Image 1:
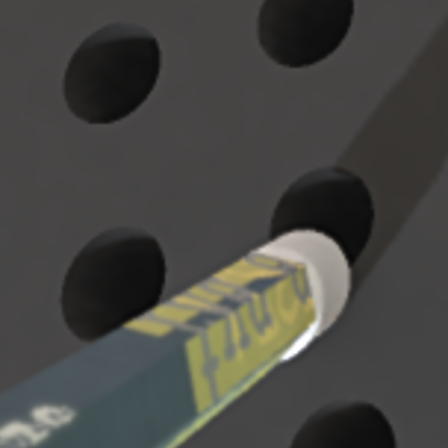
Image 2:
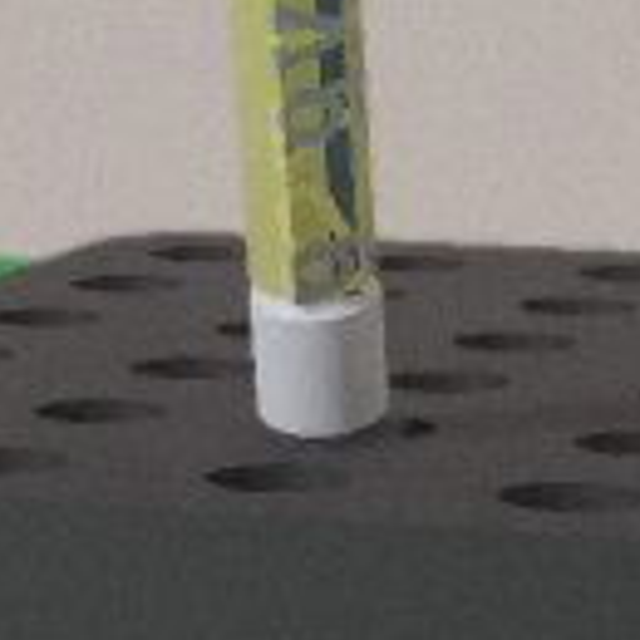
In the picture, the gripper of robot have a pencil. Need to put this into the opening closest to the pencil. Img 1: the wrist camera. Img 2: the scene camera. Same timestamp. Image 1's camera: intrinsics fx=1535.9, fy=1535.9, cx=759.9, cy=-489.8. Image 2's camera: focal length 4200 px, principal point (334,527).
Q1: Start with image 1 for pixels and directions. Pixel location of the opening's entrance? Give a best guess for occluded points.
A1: (321,223)
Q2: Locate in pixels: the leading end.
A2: (304,281)
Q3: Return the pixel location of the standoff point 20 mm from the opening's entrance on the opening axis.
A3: (222,174)
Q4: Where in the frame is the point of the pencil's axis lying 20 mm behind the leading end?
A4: (218,340)
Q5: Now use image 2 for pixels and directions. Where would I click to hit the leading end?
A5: (324,420)
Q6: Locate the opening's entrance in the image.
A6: (367,426)
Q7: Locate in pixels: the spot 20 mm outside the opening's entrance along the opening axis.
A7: (368,96)
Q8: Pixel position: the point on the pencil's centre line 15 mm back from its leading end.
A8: (308,192)
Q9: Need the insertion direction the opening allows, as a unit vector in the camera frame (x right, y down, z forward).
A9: [0.00, 0.98, 0.20]
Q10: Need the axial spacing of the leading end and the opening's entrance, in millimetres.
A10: 1.0
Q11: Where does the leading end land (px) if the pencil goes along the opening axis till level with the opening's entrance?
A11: (324,437)
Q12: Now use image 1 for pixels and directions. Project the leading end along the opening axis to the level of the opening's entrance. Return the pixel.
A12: (308,283)
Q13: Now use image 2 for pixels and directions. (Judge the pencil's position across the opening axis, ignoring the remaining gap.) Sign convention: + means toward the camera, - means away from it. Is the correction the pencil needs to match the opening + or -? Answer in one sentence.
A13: The correction is -.
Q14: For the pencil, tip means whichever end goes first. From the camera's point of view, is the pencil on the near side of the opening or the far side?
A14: The near side.
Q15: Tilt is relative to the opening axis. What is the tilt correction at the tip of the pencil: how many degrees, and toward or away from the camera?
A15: 18.1° toward the camera
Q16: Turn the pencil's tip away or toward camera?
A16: toward
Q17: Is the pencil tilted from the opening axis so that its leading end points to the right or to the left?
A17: Right
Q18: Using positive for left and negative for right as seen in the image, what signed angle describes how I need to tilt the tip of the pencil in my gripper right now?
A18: 3.6°
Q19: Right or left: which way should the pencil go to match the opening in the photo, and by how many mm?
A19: Right, 2.6 mm
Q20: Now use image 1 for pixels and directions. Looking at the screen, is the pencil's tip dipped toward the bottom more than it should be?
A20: No
